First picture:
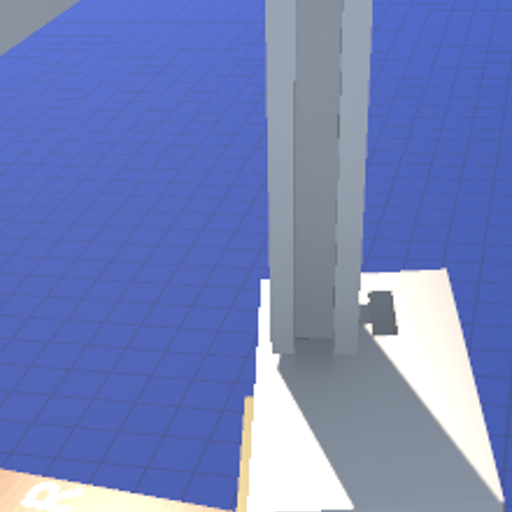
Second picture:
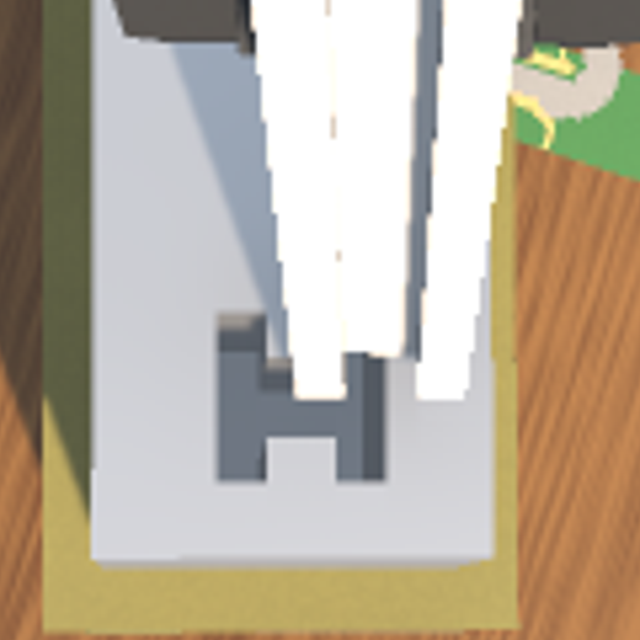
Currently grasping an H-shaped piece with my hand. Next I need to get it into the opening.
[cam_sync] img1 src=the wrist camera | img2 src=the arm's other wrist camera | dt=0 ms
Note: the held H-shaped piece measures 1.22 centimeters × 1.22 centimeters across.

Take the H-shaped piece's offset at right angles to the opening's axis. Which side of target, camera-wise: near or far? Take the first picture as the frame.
Near.

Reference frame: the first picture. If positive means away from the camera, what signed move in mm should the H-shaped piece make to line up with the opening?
+5.6 mm

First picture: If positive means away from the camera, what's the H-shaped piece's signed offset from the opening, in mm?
-5.6 mm

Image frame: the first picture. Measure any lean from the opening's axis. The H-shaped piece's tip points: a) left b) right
a

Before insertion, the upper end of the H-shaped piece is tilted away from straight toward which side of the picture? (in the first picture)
Right

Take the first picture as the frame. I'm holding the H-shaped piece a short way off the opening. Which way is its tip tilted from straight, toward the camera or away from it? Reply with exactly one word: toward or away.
away

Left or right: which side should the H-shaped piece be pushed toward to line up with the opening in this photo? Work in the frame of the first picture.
right

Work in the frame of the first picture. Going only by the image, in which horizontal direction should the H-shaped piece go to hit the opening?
Rightward

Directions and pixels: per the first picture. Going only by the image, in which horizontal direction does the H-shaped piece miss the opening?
Leftward
